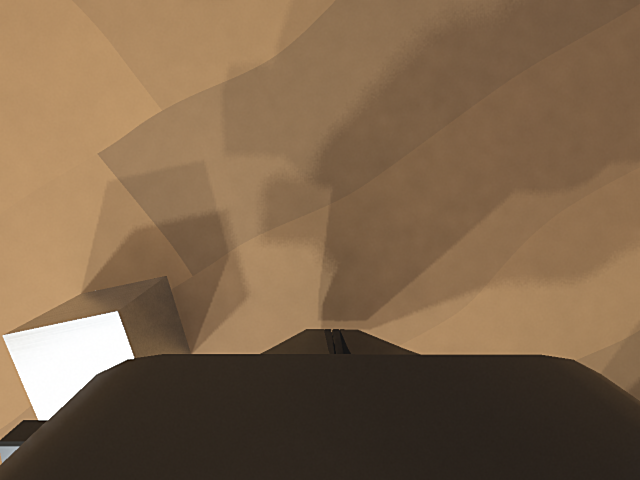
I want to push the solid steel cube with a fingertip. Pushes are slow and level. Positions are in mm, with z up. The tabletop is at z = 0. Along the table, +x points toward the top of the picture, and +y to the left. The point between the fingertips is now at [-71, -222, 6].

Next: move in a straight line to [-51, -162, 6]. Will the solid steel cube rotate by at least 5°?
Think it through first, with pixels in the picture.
The push goes from [331, 340] to [132, 284].
In the picture, it goes mostly left.
The center of mass is at [112, 346]. Projected to the push's height, it's at [127, 333].
The push's line passes above the center of mass.
Pushing left, above the center of mass, turns it counterclockwise.
Answer: Yes.

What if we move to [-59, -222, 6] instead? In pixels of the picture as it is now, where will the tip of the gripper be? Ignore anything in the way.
[331, 304]
